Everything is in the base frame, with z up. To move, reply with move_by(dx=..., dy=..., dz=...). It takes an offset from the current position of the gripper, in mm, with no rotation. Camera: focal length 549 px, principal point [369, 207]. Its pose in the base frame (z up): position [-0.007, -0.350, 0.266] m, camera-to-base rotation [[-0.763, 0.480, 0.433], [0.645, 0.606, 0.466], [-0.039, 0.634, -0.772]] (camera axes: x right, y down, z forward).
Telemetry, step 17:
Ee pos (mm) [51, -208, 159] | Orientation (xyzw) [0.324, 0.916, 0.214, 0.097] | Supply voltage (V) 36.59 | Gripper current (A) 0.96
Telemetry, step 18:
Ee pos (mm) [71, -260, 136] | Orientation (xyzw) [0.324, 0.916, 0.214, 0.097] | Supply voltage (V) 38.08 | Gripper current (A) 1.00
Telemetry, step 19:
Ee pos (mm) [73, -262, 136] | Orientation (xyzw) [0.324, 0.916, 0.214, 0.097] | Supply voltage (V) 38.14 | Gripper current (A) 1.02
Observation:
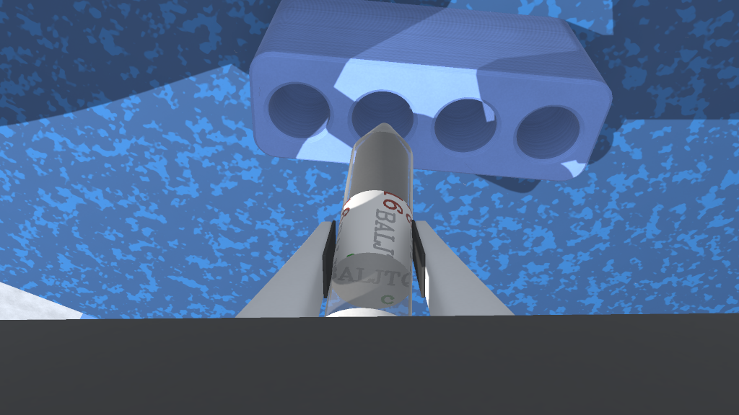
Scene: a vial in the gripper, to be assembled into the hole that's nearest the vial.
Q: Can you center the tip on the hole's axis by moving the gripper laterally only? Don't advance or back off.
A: move_by(dx=-1, dy=-2, dz=0)
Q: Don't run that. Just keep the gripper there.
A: move_by(dx=0, dy=0, dz=0)
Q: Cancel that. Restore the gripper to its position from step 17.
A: move_by(dx=-22, dy=54, dz=23)
